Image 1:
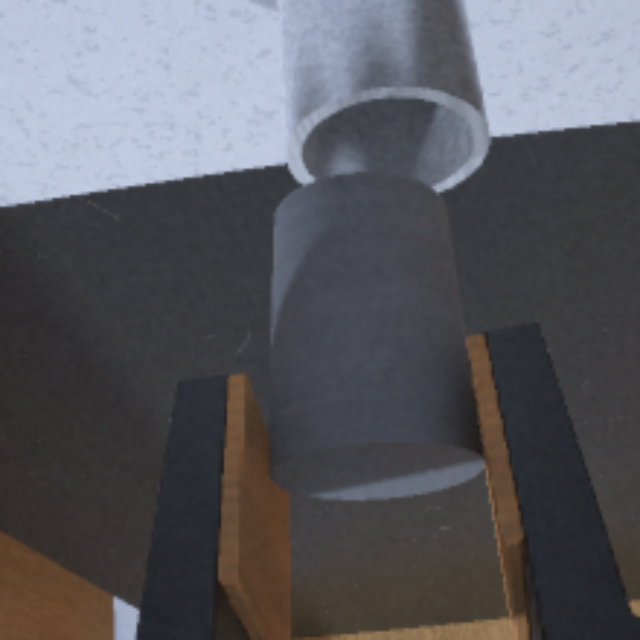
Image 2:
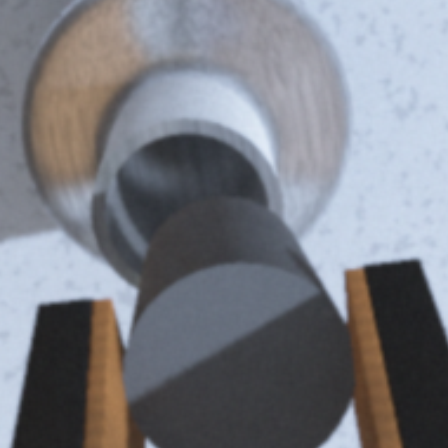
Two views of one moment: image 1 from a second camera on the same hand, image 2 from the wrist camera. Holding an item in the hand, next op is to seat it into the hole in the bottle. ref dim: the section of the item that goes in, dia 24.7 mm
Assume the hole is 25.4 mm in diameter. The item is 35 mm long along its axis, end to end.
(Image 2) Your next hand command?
Shift the item 5.0 mm left and 5.1 mm toward the camera. Then slide it straight in.
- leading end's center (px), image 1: (360, 217)
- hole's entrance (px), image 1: (388, 150)
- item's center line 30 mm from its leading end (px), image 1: (374, 431)
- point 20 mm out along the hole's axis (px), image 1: (402, 271)
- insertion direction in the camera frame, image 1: [-0.07, -0.89, 0.44]
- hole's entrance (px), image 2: (187, 213)
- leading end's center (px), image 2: (223, 274)
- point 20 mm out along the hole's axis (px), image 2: (187, 255)
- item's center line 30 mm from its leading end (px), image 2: (237, 356)
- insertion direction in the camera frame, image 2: [-0.02, -0.31, 0.95]
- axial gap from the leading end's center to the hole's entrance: 14.0 mm
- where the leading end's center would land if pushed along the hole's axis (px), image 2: (220, 243)
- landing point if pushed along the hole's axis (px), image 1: (352, 133)

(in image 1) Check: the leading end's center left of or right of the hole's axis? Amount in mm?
left, 4.9 mm
